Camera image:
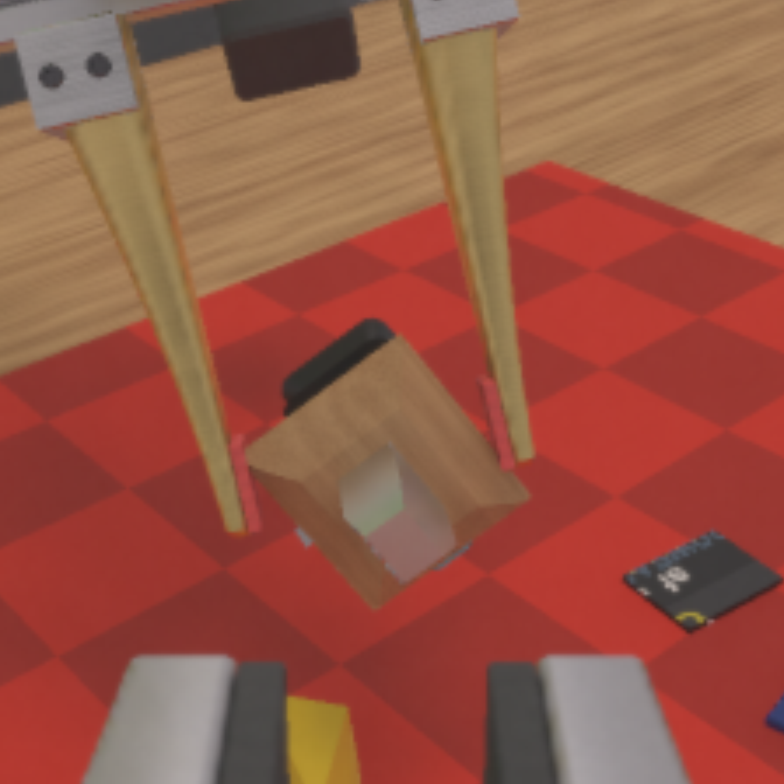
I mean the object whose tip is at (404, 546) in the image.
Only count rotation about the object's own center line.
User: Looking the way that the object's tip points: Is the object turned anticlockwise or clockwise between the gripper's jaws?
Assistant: Clockwise

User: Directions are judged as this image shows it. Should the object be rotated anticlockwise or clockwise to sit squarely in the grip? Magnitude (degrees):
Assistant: 25° clockwise
